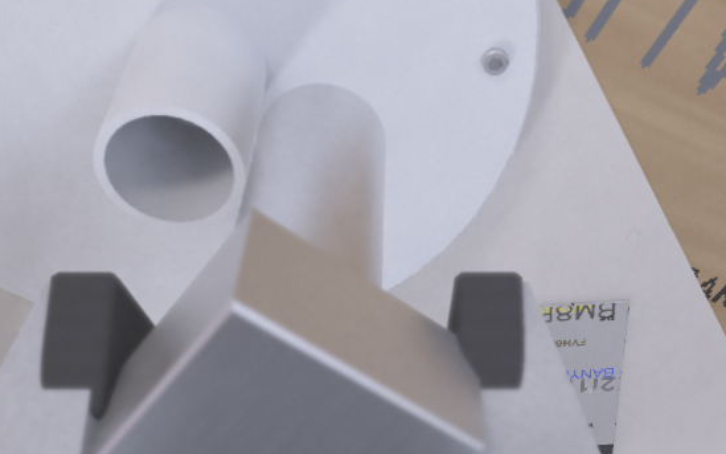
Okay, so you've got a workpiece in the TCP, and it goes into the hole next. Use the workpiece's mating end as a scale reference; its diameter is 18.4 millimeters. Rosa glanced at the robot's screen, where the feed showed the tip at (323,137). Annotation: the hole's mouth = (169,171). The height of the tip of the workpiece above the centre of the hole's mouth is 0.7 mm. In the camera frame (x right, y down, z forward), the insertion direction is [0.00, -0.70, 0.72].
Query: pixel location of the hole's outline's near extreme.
(177,117)
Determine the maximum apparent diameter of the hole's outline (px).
134 px
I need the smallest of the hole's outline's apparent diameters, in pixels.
103 px
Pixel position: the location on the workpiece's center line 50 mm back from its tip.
(291,369)
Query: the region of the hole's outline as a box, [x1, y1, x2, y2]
[104, 114, 234, 222]
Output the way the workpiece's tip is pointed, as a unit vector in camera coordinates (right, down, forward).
[0.00, -0.64, 0.77]
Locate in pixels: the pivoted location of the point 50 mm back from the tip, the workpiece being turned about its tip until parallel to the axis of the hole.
(296,394)
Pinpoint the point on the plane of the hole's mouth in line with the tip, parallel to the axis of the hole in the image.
(323,134)
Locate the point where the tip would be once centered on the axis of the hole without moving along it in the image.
(169,174)
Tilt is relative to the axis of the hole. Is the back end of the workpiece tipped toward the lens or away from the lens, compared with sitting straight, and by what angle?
Toward the lens, 4°
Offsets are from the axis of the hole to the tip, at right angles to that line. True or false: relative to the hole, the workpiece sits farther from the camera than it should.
False
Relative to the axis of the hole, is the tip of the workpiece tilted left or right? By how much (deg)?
Right, 1 deg
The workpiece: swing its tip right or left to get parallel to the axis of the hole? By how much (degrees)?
Left, 1 deg
